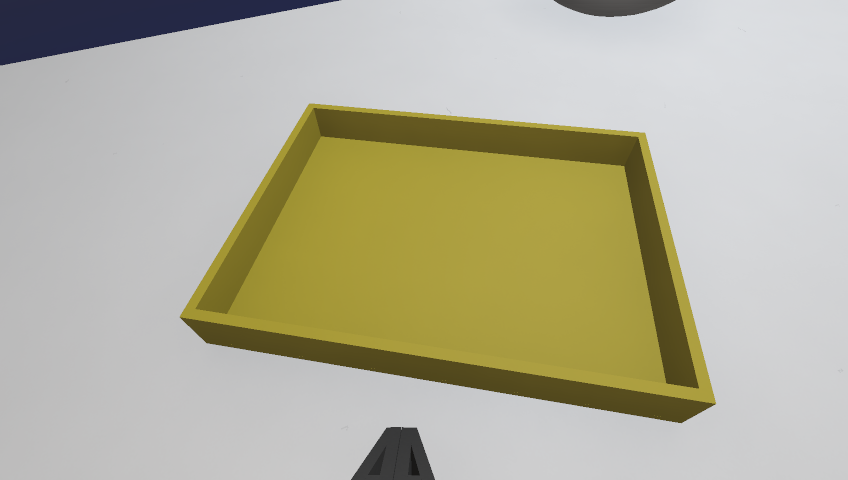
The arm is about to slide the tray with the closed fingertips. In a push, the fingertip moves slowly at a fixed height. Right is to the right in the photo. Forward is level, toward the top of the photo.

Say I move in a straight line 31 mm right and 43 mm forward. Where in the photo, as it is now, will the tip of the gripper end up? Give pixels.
(485, 317)

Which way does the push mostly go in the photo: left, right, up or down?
up

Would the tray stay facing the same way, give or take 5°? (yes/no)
no

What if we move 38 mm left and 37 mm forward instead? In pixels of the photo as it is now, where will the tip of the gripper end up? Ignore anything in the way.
(304, 332)
